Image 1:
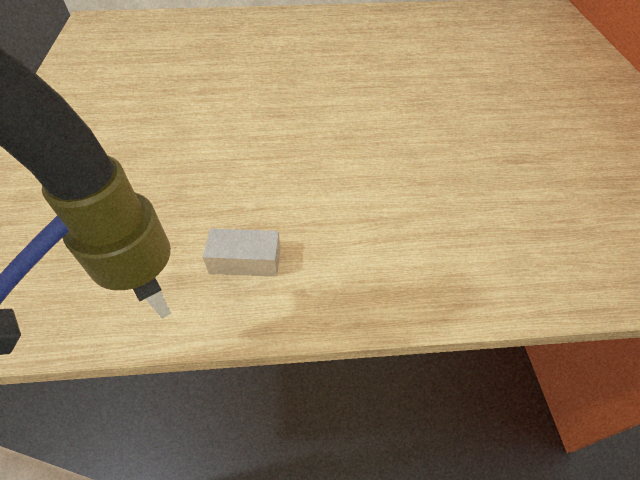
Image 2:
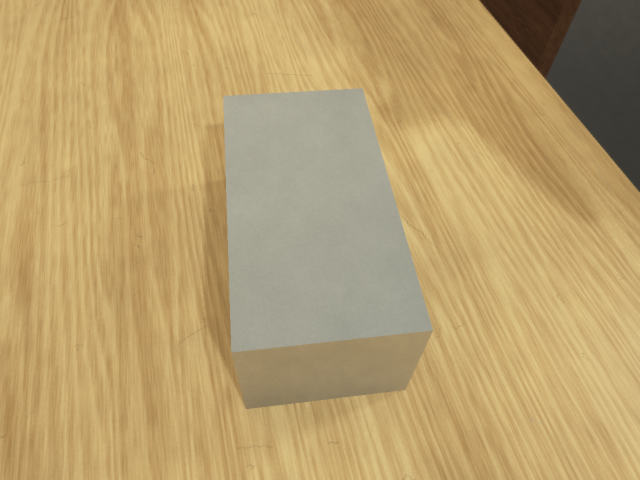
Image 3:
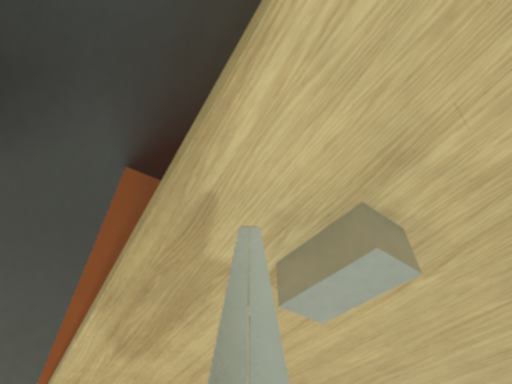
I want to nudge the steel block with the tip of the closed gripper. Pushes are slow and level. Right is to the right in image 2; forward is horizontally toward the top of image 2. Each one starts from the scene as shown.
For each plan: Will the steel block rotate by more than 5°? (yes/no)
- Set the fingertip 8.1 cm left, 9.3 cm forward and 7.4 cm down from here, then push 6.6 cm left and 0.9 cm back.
yes
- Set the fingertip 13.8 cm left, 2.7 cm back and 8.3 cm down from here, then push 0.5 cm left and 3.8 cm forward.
no
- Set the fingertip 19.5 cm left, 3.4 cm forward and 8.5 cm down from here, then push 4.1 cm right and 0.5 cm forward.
no
